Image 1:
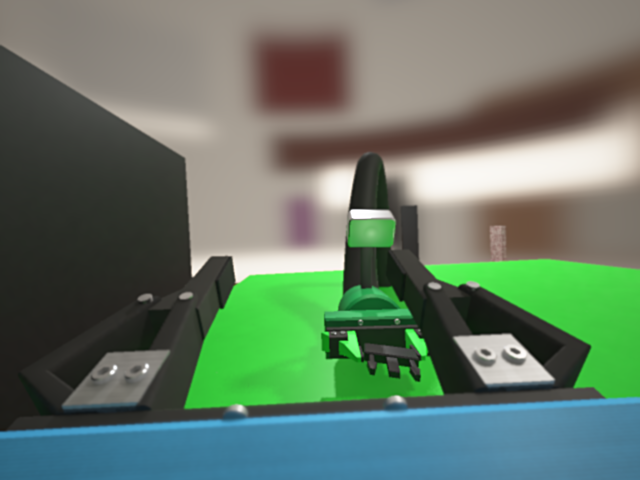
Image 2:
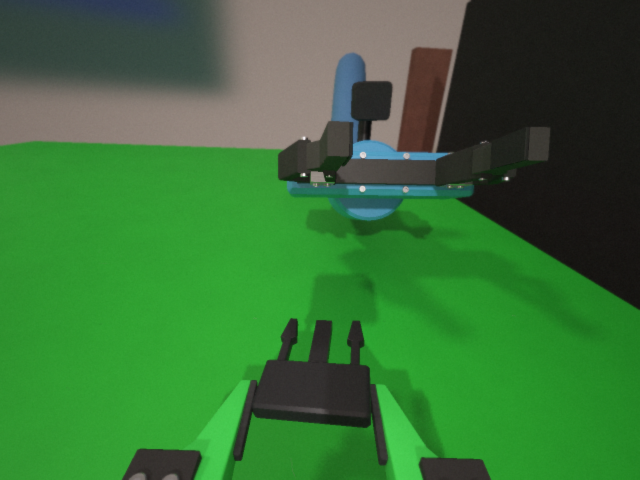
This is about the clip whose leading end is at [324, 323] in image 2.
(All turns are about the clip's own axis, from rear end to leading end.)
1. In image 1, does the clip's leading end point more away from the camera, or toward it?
Toward
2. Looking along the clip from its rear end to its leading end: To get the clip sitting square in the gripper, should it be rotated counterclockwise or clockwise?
Clockwise
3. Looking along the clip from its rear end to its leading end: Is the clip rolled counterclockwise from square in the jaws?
Yes
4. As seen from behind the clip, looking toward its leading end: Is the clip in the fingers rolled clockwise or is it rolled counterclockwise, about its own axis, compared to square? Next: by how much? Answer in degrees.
Counterclockwise, 6 deg
